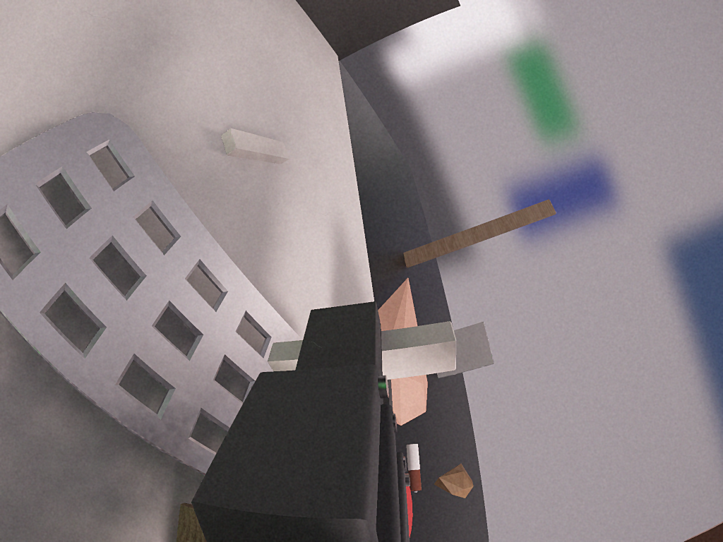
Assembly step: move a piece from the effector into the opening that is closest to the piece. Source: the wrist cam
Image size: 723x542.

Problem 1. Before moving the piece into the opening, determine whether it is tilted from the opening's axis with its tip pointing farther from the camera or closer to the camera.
Closer
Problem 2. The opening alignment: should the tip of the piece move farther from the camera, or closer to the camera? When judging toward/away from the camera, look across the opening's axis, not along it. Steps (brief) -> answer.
Tip at (277, 365), opening at (235, 380)
Gap along the axis ≈ 20.5 mm
Pushed straight in, it lands at (238, 373)
Its miss has a component of 5.2 px farther from the camera
Scale that way ≈ 1.89 px/mm
Offset = 5.2 / 1.89 = 2.8 mm
Final answer: Closer
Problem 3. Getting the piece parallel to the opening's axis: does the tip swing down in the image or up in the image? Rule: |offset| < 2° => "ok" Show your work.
Tip at (277, 365)
50 mm back along its center line: (422, 350)
If it were straight, that would be at (412, 332)
The difference has a component of 20.9 px down in the image
At about 3.28 px/mm, that's 20.9 / 3.28 = 6.4 mm
Its tail end leans asin(6.4 / 50) = 7° that way, so its tip points up in the image
Final answer: Down
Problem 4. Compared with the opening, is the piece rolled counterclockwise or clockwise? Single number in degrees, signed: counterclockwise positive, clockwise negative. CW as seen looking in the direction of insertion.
-3
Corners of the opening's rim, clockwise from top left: (225, 358), (252, 381), (244, 402), (216, 379)
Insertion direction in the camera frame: [-0.87, 0.32, 0.37]
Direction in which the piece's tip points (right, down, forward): [-0.98, 0.15, 0.12]
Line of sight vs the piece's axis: 66°
